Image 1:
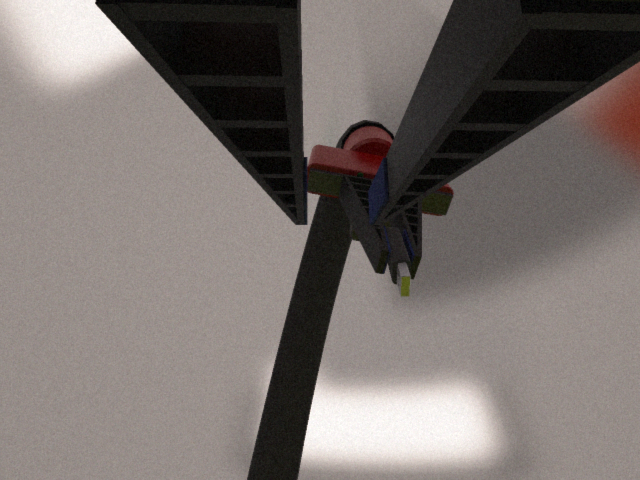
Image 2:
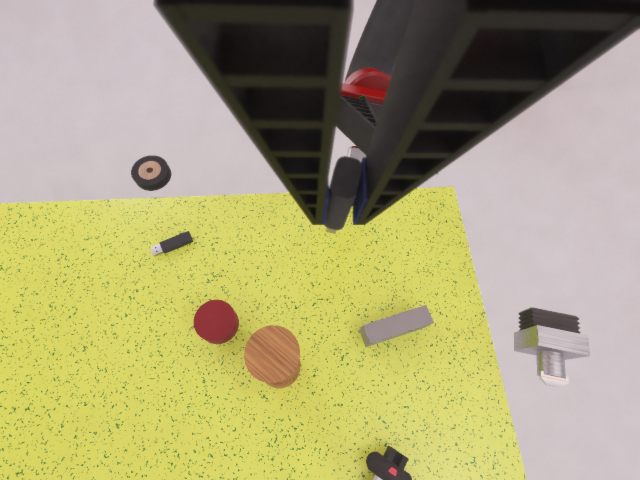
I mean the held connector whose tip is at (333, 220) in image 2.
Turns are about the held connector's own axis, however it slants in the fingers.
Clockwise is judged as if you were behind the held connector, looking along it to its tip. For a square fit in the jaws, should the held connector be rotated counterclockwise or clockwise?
Counterclockwise
